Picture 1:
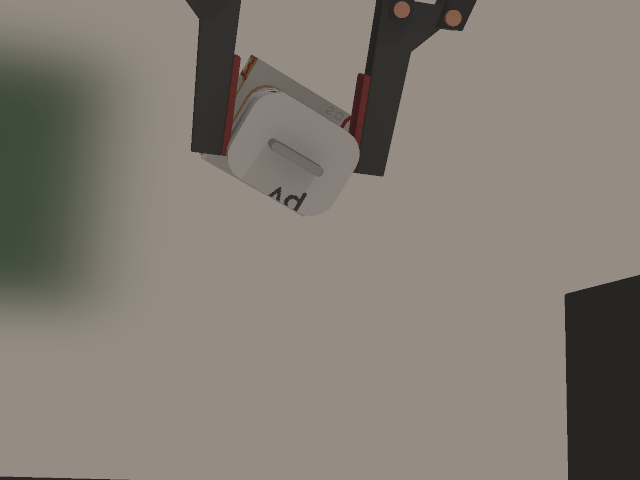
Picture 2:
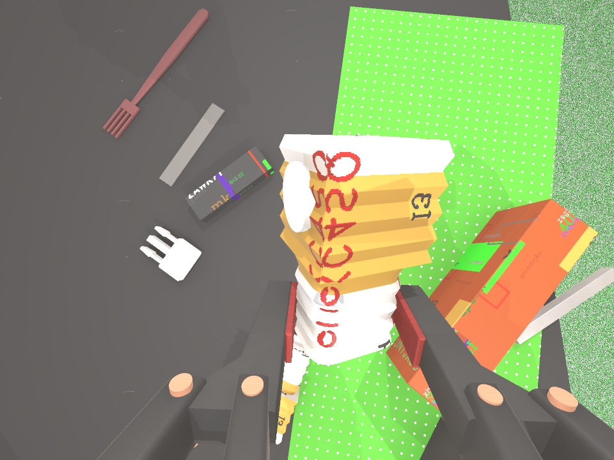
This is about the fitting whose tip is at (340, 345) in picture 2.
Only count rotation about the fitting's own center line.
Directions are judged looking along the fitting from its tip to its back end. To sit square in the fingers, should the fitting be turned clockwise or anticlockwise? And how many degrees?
23° anticlockwise
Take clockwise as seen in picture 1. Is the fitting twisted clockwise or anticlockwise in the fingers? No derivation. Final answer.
Clockwise
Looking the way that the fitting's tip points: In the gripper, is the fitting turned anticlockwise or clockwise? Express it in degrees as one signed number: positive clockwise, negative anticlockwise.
-23
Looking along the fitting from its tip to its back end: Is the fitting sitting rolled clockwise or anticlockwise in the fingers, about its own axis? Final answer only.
Clockwise
